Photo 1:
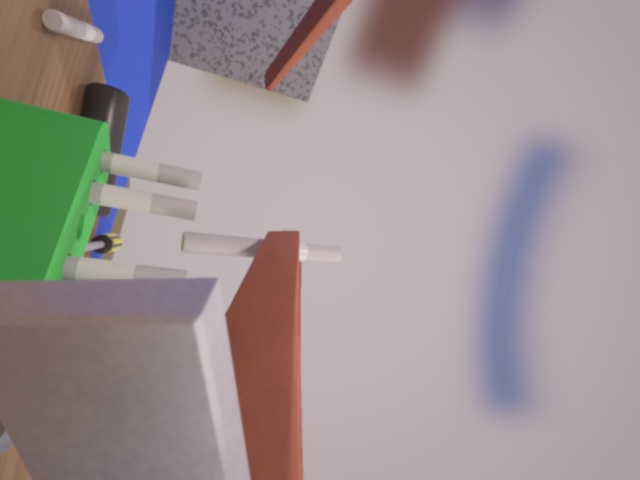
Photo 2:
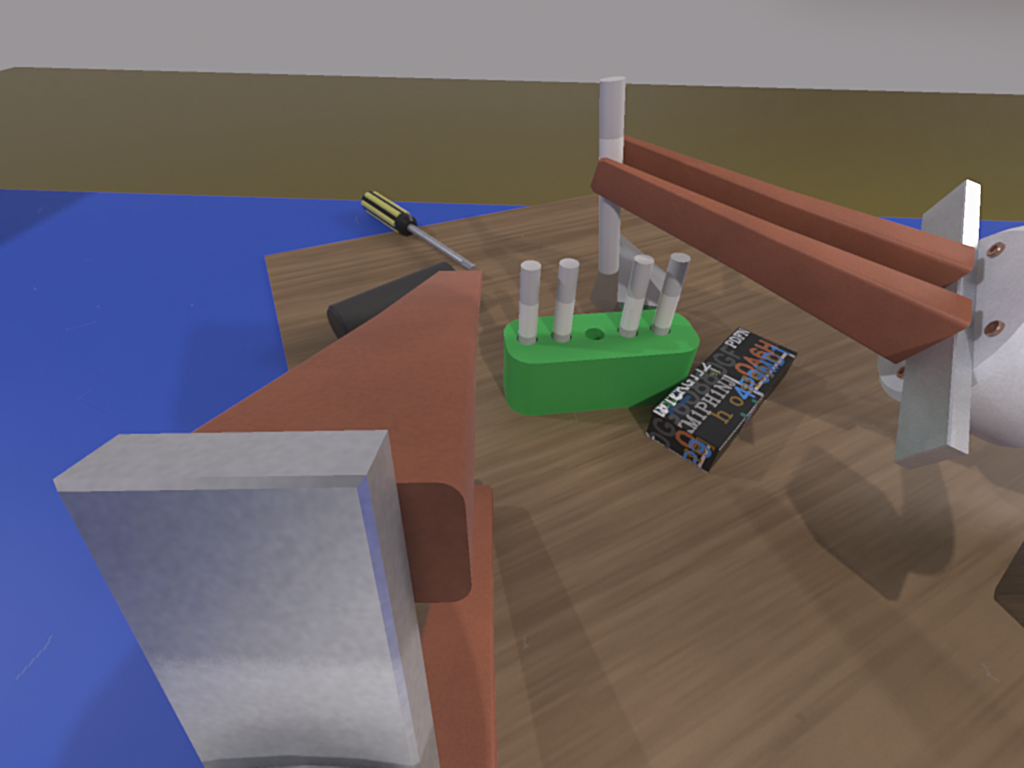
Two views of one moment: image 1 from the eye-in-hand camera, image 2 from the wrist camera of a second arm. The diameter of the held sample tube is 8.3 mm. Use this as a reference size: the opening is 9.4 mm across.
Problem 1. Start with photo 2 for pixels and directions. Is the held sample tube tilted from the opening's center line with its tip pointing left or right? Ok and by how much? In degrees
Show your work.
Tip at [608, 270]
50 mm back along its center line: [611, 141]
If it were straight, that would be at [631, 142]
The difference has a component of 19.8 px left
At about 2.88 px/mm, that's 19.8 / 2.88 = 6.9 mm
Its tail end leans asin(6.9 / 50) = 8° that way, so its tip points right
Answer: Right, 8 deg

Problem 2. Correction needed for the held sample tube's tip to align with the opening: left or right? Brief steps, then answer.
Tip at [608, 270], opening at [594, 333]
Gap along the axis ≈ 34.7 mm
Pushed straight in, it lands at [597, 335]
Its miss has a component of 2.6 px right
Scale that way ≈ 2.13 px/mm
Offset = 2.6 / 2.13 = 1.2 mm
Answer: Left

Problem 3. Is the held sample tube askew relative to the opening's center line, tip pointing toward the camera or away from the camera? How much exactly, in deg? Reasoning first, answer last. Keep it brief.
Tip at [608, 270]
50 mm back along its center line: [611, 141]
If it were straight, that would be at [631, 142]
The difference has a component of 0.9 px away from the camera
At about 0.88 px/mm, that's 0.9 / 0.88 = 1.0 mm
Its tail end leans asin(1.0 / 50) = 1° that way, so its tip points toward the camera
Answer: Toward, 1 deg

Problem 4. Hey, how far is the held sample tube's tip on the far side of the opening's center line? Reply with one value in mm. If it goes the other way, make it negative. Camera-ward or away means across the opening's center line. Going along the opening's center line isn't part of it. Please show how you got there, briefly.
Photo 2: tip at [608, 270], opening at [594, 333]
Photo 1: tip at [182, 241], opening at [80, 227]
Let g be the gap along the axis, d the offset away from photo 2's camera, and s the offset to the right in photo 2
s ≈ 1.2 mm
In photo 2 it looks 27.0 mm out along the axis: 0.8 g + 0.59 d = 27.0
In photo 1 it looks -0.5 mm across the axis (down is positive): 0.79 d + 0.62 s = -0.5
Solving: g = 34.9 mm, d = -1.6 mm
Answer: -1.6
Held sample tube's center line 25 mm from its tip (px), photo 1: [245, 247]
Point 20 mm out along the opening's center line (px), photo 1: [141, 236]
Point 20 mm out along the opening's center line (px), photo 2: [600, 297]
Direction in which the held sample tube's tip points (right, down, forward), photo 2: [0.11, 0.76, 0.65]
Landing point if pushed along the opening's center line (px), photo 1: [79, 226]

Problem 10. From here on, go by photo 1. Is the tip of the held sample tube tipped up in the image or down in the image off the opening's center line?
Down

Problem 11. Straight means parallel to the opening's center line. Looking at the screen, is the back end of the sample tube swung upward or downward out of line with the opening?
upward

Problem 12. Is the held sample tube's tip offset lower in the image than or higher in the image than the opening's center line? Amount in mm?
Higher, 0.5 mm
